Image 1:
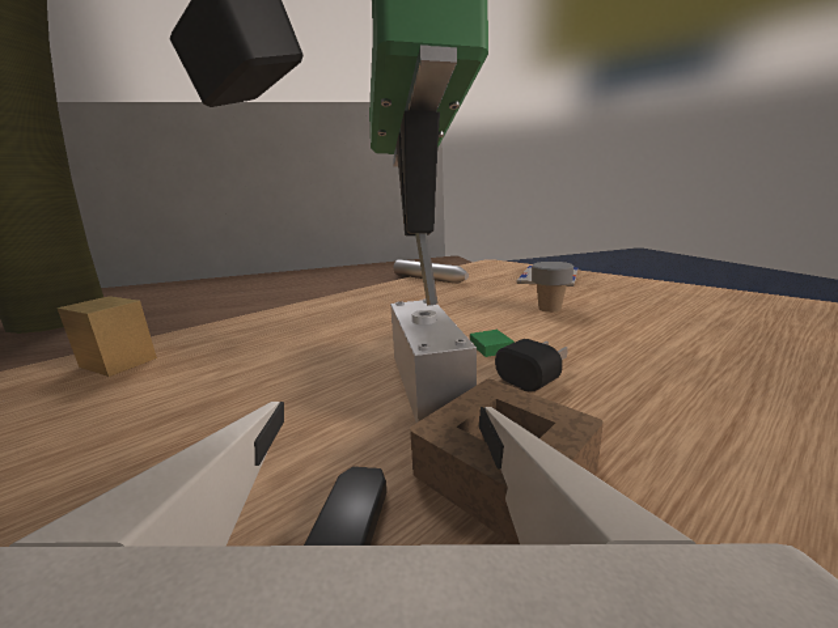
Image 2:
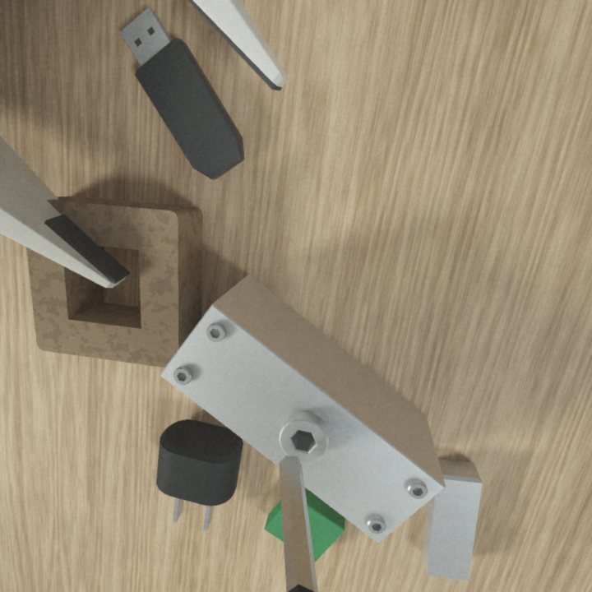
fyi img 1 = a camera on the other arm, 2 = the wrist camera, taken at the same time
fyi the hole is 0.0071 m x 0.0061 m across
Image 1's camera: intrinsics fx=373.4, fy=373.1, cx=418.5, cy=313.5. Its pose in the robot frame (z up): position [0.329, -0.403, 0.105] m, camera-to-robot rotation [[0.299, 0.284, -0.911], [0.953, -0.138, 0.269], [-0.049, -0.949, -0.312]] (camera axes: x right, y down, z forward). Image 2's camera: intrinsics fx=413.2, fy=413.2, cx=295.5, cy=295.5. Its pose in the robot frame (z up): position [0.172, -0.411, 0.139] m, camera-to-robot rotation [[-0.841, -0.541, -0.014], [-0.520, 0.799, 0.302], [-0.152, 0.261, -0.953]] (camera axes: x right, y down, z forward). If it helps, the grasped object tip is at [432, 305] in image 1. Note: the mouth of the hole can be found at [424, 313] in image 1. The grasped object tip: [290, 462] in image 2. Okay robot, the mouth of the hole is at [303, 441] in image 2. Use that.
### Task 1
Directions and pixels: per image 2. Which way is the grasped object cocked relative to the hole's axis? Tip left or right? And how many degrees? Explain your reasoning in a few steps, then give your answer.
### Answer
Tip at [290, 462]
30 mm back along its center line: [300, 572]
If it were straight, that would be at [265, 561]
The difference has a component of 37.6 px right
At about 5.09 px/mm, that's 37.6 / 5.09 = 7.4 mm
Its rear end leans asin(7.4 / 30) = 14° that way, so its tip points left
Answer: Left, 14 degrees
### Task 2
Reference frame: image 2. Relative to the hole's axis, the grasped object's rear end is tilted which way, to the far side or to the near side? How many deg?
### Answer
Far side, 3 degrees
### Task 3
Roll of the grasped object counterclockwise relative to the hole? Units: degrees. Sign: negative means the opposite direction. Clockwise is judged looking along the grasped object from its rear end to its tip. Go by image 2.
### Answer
-1
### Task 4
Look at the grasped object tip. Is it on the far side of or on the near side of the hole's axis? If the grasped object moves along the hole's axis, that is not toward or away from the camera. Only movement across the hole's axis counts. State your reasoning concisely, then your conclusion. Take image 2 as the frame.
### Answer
Image 2: tip at [290, 462], hole at [303, 441]
Image 1: tip at [432, 305], hole at [424, 313]
Let g be the gap along the axis, d the offset away from image 2's camera, and s the offset to the right in image 2
s ≈ -2.1 mm
In image 2 it looks 6.0 mm out along the axis: 0.58 g + 0.81 d + 0.01 s = 6.0
In image 1 it looks 4.3 mm out along the axis: 0.95 g + 0.19 d + 0.25 s = 4.3
Solving: g = 4.2 mm, d = 4.4 mm
Answer: Far side
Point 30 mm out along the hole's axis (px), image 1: [421, 257]
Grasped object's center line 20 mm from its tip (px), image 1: [426, 268]
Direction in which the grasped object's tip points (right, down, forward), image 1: [0.16, 0.98, 0.09]
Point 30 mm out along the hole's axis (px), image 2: [283, 529]
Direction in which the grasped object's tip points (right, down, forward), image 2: [-0.08, -0.35, 0.93]
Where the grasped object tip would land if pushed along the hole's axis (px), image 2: [292, 453]
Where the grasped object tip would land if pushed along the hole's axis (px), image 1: [432, 312]
